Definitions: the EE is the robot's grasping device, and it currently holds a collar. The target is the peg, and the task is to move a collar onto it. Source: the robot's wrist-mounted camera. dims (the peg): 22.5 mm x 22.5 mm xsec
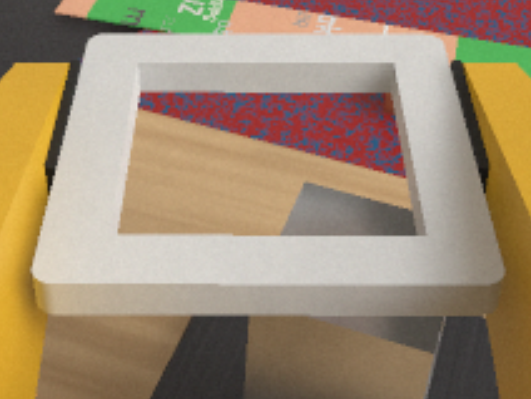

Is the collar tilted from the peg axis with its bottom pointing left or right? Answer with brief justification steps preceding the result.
Bottom at [266, 170]
10 mm back along its center line: [267, 103]
If it were straight, that would be at [271, 107]
The difference has a component of 4.5 px left
At about 8.52 px/mm, that's 4.5 / 8.52 = 0.5 mm
Its rear end leans asin(0.5 / 10) = 3° that way, so its bottom points right
So: Right

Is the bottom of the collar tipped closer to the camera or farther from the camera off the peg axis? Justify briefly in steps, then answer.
If it were straight, the collar would be seen about 48° from end-on
It's seen about 51° from end-on
Its rear end leans 51 - 48 = 3° farther from the camera, so its bottom points closer to the camera
So: Closer

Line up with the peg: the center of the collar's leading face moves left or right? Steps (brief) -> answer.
Bottom at [266, 170], peg at [364, 260]
Gap along the axis ≈ 10.2 mm
Pushed straight on, it lands at [262, 230]
Its miss has a component of 104.7 px left
Scale that way ≈ 7.88 px/mm
Offset = 104.7 / 7.88 = 13.3 mm
So: Right

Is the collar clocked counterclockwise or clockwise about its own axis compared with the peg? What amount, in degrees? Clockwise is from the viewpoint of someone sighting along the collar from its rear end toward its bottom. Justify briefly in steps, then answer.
Across its bottom, its midline runs from [67, 170] to [465, 171]
Matched to the peg, that would run from [86, 132] to [464, 213]
So it's rolled about 19° counterclockwise
So: Counterclockwise, 19 degrees

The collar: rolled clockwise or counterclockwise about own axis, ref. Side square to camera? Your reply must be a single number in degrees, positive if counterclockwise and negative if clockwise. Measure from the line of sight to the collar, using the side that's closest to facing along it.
1

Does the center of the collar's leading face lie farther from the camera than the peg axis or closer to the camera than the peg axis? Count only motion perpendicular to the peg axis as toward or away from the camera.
Farther

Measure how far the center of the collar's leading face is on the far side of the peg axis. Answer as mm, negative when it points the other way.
3.2
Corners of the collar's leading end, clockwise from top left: [92, 62], [437, 63], [502, 318], [33, 316]
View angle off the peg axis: 44 degrees
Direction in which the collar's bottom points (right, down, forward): [0.00, 0.82, 0.58]
